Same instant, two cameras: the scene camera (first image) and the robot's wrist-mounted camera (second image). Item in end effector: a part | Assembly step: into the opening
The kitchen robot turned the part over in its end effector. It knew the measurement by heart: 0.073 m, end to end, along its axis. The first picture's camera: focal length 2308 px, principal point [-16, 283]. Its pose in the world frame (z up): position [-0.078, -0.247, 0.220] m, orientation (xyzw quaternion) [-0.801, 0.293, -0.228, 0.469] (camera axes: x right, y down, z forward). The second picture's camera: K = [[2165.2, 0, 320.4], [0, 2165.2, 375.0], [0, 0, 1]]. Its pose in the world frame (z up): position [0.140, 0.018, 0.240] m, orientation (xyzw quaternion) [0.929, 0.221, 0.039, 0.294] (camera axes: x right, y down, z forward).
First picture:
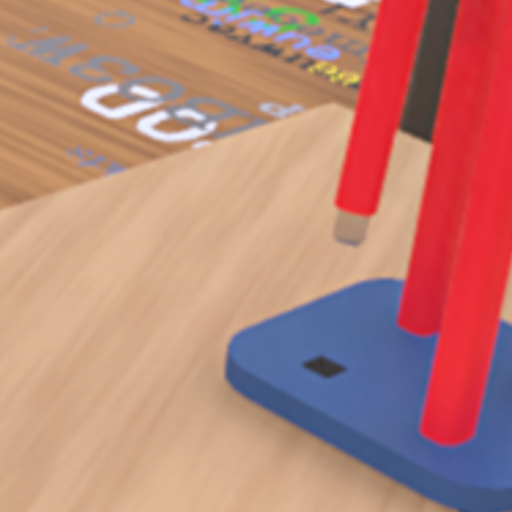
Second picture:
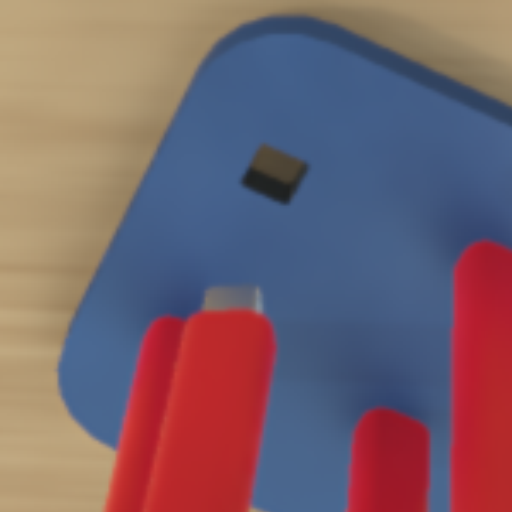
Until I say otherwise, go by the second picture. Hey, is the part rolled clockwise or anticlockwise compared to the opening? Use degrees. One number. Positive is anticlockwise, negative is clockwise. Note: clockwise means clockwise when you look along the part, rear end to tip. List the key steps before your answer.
Across its tip, its midline runs from [220, 300] to [256, 298]
Matched to the opening, that would run from [221, 292] to [254, 306]
So it's rolled about 32° anticlockwise
Answer: 32
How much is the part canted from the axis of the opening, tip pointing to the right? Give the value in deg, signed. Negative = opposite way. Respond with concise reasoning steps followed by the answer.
Tip at [238, 299]
20 mm back along its center line: [210, 444]
If it were straight, that would be at [215, 435]
The difference has a component of 4.0 px to the left
At about 12.68 px/mm, that's 4.0 / 12.68 = 0.3 mm
Its rear end leans asin(0.3 / 20) = 1° that way, so its tip points to the right
Answer: 1
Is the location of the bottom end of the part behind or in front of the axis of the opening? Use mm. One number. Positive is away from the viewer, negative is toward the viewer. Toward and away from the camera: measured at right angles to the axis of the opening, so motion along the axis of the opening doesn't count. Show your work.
The second picture: tip at [238, 299], opening at [274, 174]
The first picture: tip at [348, 239], opening at [324, 367]
Let g be the gap along the axis, d the offset away from the second picture's camera, and s the offset to the right in the second picture
s ≈ -1.5 mm
In the second picture it looks 11.1 mm out along the axis: 0.49 g + 0.87 d + 0.01 s = 11.1
In the first picture it looks 18.3 mm out along the axis: 0.88 g - 0.14 d + 0.45 s = 18.3
Solving: g = 21.7 mm, d = 0.6 mm
Answer: 0.6
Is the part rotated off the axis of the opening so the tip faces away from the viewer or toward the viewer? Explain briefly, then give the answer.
If it were straight, the part would be seen about 33° from end-on
It's seen about 36° from end-on
Its rear end leans 36 - 33 = 3° away from the viewer, so its tip points toward the viewer
Answer: toward
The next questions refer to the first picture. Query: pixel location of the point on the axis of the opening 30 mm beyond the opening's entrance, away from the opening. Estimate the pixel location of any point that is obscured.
[358, 181]
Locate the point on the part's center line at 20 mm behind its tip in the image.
[377, 112]
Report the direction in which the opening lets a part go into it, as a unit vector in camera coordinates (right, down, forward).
[-0.09, 0.89, 0.46]
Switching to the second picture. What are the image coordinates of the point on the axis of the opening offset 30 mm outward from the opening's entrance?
[247, 350]
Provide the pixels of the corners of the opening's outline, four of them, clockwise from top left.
[261, 142], [311, 164], [287, 206], [238, 184]
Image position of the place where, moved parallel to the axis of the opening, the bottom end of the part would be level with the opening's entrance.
[258, 177]
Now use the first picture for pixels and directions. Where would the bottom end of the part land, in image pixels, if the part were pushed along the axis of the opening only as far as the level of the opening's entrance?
[323, 372]
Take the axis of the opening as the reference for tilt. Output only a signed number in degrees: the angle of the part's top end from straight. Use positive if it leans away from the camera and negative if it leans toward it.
-2
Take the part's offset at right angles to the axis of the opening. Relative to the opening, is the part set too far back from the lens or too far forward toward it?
Too far forward toward the lens, 1.6 mm.
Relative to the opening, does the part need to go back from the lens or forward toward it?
Back from the lens, 1.6 mm.
